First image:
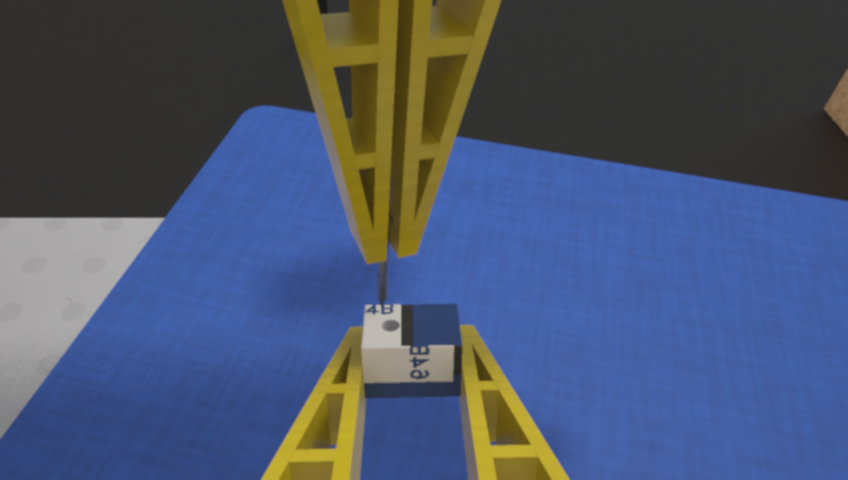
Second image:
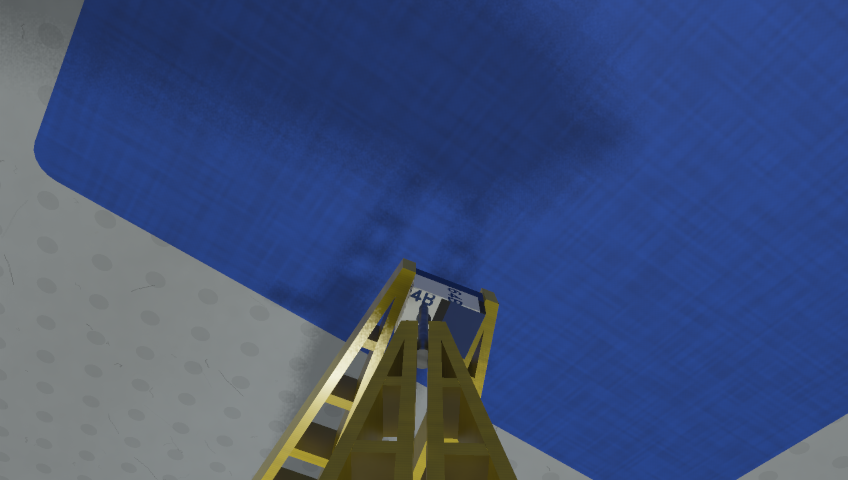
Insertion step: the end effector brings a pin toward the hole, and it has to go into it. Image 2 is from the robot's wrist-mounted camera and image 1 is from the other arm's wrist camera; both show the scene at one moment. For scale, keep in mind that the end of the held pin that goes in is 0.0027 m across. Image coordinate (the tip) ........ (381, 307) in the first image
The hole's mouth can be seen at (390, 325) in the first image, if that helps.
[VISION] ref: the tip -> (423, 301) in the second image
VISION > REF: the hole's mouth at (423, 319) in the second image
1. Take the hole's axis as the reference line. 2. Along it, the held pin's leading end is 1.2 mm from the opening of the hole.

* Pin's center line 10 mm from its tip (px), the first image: (382, 276)
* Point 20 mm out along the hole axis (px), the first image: (387, 255)
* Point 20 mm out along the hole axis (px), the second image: (422, 350)
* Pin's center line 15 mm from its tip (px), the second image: (423, 329)
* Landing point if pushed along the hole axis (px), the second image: (423, 300)
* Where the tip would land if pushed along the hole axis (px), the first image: (382, 311)

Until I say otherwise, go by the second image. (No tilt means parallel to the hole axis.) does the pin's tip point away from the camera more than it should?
no

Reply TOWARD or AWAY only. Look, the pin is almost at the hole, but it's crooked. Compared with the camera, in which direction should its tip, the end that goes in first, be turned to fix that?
AWAY

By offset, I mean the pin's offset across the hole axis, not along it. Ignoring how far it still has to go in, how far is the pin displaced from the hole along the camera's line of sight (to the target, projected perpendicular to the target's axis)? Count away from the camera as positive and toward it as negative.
-6.2 mm

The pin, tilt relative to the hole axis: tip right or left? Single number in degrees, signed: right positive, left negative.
-1

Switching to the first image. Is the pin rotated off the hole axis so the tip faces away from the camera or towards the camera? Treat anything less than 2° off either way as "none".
Away

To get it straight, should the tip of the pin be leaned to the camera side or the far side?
Lean it 7° to the camera side.
